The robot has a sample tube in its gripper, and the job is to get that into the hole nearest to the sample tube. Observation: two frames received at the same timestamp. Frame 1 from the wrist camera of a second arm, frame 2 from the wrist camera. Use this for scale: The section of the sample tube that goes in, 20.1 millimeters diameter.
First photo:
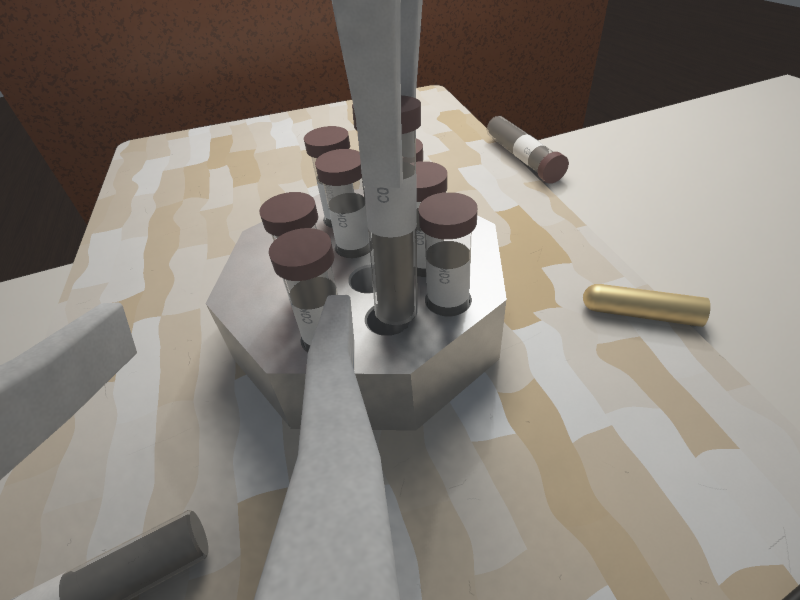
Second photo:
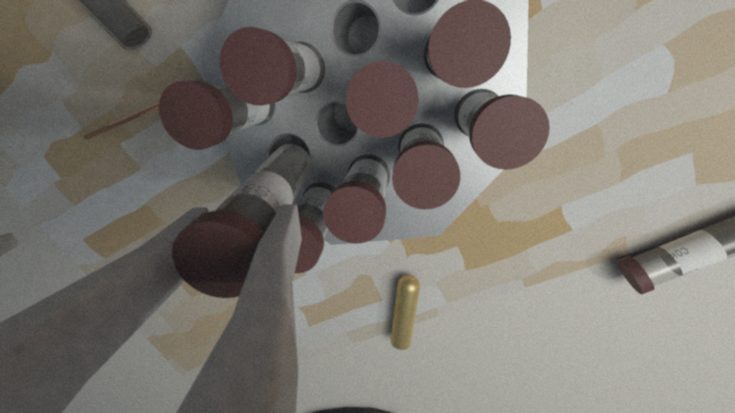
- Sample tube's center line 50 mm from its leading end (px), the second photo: [265, 198]
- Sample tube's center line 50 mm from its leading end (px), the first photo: [391, 217]
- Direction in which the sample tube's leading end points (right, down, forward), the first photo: [0.03, 0.79, 0.61]
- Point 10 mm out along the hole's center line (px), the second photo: [282, 159]
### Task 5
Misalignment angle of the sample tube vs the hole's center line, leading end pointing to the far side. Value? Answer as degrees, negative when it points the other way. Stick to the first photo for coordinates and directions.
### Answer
-5.9
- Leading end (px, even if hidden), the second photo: [292, 162]
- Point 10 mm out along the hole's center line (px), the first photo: [386, 302]
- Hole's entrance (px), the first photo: [388, 317]
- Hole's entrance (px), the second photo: [289, 154]
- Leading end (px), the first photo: [396, 312]
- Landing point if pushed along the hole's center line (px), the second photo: [293, 161]
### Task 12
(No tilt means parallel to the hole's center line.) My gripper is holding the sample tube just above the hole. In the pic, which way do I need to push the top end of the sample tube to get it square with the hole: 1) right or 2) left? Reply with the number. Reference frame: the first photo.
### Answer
2
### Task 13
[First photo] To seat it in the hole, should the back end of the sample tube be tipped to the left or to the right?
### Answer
left
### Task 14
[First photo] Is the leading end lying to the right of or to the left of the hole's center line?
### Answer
Right
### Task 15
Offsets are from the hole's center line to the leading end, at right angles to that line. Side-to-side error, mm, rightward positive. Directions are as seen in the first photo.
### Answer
4.0 mm
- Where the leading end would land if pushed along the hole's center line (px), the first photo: [396, 315]
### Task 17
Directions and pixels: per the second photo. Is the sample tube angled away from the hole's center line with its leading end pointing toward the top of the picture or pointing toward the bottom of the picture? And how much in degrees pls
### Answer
Up, 1.1 degrees
